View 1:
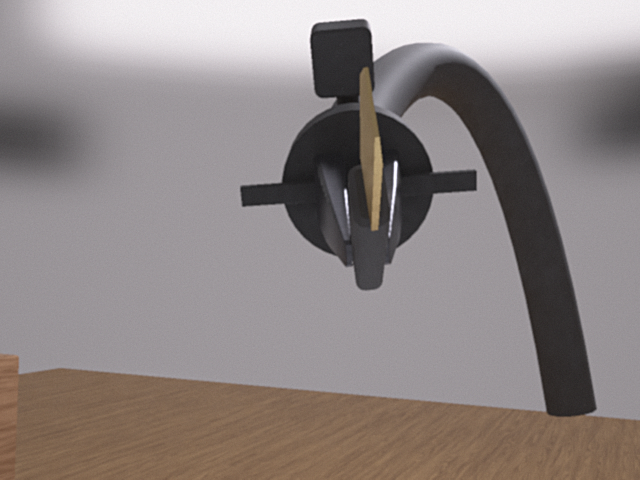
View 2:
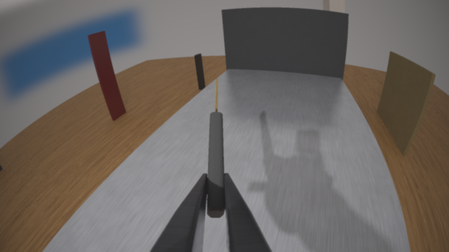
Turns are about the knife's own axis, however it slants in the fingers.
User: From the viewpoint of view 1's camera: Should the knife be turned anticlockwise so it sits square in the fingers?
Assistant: No
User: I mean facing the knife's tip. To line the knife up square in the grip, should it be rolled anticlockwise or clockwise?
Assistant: Clockwise
